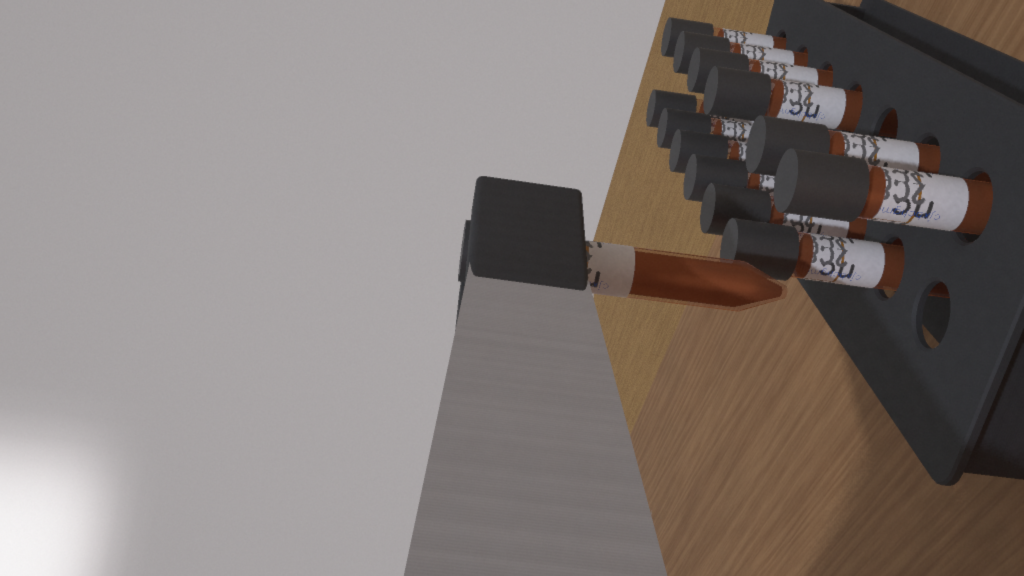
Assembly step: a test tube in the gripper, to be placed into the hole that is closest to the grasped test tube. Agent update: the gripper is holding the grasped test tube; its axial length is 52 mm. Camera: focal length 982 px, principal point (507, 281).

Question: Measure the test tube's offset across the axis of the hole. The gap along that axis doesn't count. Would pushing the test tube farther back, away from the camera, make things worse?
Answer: Yes
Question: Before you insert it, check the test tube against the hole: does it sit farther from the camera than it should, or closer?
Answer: Farther
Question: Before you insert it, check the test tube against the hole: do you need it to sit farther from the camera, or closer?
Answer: Closer
